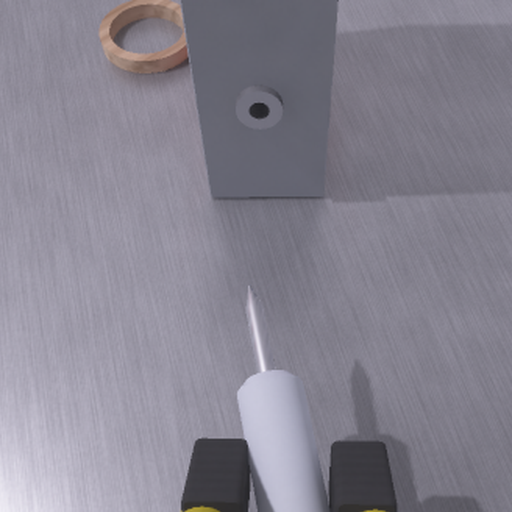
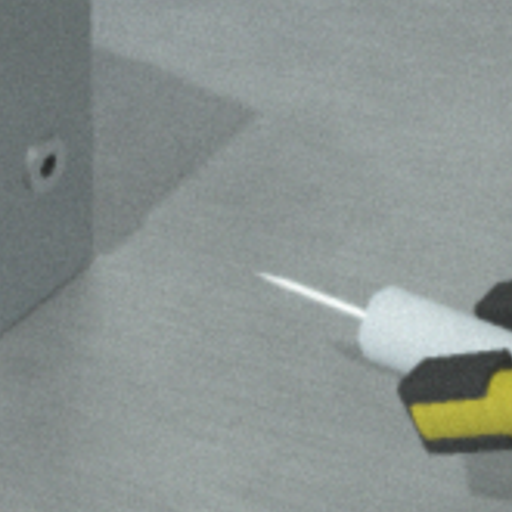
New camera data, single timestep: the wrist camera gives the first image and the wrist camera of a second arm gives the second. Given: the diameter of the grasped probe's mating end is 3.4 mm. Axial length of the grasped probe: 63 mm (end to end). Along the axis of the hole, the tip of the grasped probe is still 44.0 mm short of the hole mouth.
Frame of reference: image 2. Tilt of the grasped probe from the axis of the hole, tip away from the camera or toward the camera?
toward
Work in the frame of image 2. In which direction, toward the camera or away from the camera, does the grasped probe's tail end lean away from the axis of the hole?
away
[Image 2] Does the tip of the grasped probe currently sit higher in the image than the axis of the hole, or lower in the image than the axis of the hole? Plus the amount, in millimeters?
lower, 2.7 mm
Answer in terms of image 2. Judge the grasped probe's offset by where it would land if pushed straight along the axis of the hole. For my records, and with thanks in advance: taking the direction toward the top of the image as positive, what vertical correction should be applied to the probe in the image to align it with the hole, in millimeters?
+2.7 mm
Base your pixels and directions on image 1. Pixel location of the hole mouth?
(259, 110)
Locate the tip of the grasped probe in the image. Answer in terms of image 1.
(249, 285)
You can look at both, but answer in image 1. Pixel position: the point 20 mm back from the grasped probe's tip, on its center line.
(268, 383)
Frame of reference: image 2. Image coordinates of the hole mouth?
(48, 165)
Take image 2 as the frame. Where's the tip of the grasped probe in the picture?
(256, 272)
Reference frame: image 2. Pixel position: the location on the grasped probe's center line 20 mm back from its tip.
(373, 319)
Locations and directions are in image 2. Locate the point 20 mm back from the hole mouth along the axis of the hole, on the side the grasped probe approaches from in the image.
(141, 205)
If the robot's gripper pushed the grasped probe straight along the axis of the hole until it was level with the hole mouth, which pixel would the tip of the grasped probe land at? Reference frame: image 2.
(42, 180)
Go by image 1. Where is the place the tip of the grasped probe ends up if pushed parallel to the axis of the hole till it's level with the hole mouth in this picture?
(251, 118)
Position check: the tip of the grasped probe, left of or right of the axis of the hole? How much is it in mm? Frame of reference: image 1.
left, 1.7 mm
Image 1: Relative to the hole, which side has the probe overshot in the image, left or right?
Left
